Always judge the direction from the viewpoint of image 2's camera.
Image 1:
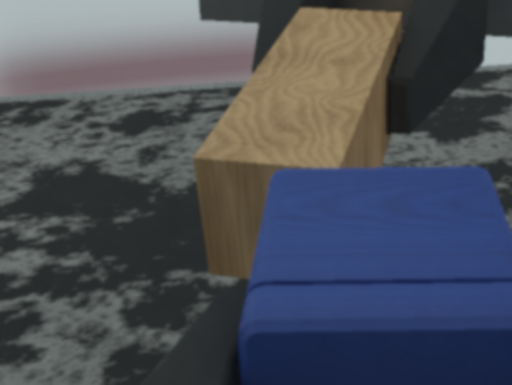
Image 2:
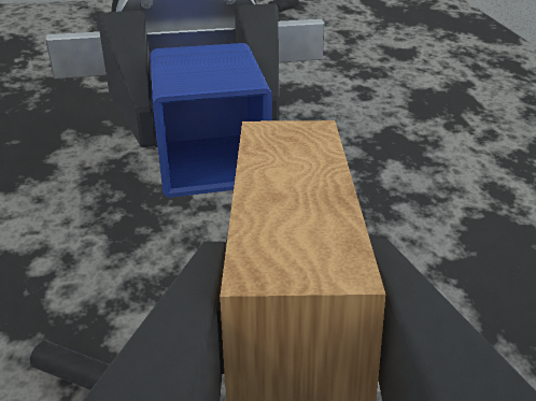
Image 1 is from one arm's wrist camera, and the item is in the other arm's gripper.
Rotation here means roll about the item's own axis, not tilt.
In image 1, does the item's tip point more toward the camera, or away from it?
Toward
